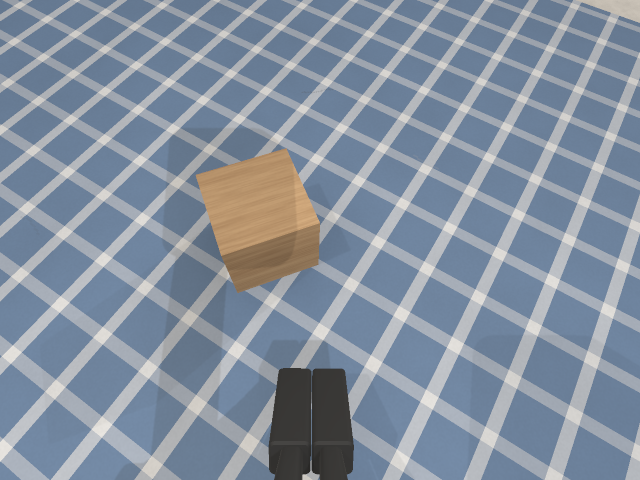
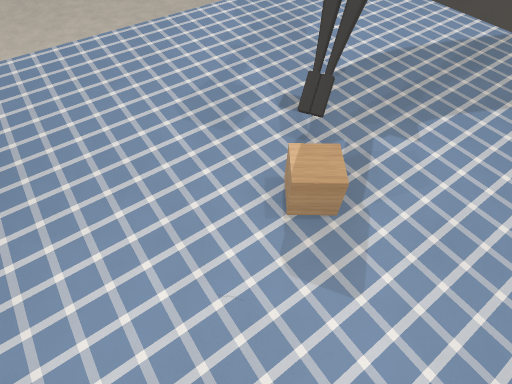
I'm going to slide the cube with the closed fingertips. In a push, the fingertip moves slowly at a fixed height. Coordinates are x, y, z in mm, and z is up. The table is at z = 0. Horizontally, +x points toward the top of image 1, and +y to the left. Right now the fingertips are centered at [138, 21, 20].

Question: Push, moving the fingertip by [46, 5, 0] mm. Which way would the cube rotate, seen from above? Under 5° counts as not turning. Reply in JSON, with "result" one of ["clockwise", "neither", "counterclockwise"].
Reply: {"result": "counterclockwise"}

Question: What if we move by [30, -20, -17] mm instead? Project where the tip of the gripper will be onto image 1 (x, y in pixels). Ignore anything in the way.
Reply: [373, 297]

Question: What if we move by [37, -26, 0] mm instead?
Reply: [398, 256]
